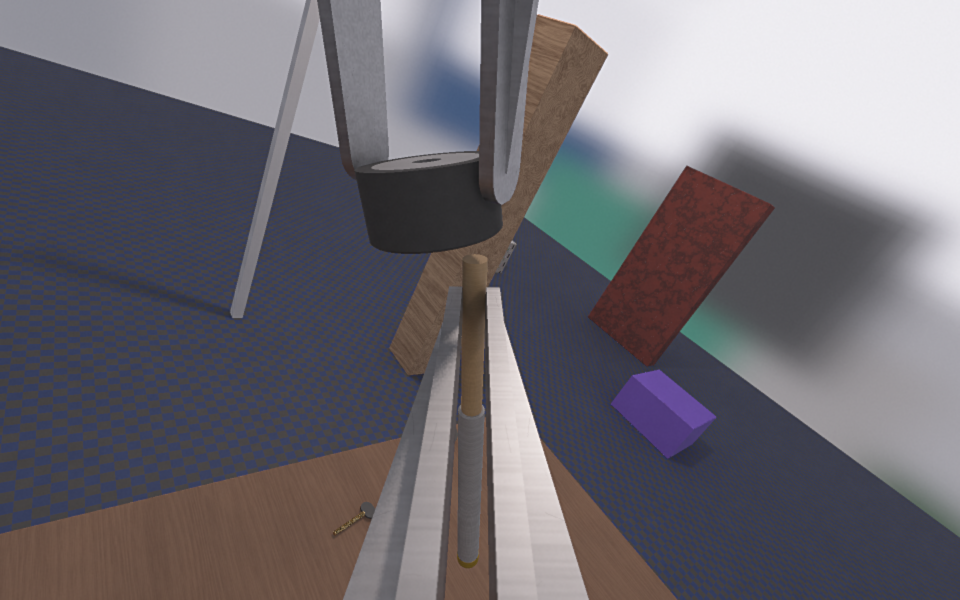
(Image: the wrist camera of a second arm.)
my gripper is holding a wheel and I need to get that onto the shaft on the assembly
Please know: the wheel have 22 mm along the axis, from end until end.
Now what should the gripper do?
Tilt the wheel's back end 7° right and 5° closer to the camera, pivoting on its leading end. Move the wheel 11.8 mm right and 2.2 mm closer to the camera. Then push it straight on.
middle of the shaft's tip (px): (475, 259)
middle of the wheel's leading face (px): (437, 233)
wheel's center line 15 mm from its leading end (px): (429, 183)
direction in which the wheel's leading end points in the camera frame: [0.10, 0.91, 0.41]
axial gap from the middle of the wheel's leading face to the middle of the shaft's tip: 7.6 mm
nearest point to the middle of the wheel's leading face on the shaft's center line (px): (475, 236)
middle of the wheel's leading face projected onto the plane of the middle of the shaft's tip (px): (437, 256)
